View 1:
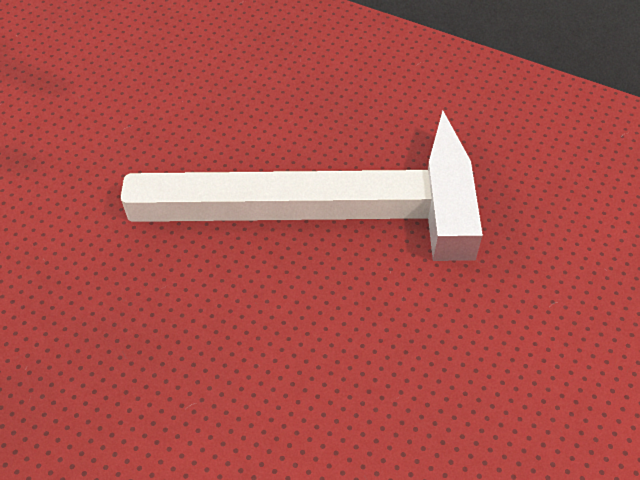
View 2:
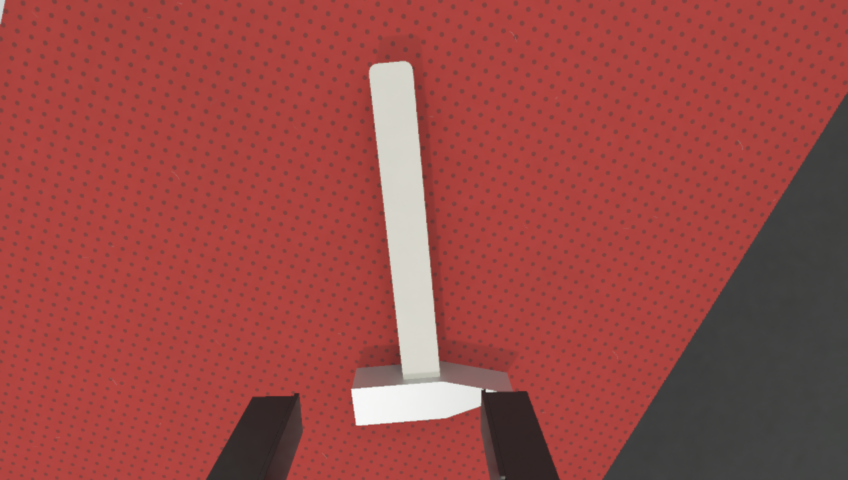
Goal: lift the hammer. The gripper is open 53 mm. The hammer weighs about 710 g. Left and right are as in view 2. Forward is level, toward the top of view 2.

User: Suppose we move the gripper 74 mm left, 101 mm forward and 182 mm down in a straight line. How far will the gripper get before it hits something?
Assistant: All the way
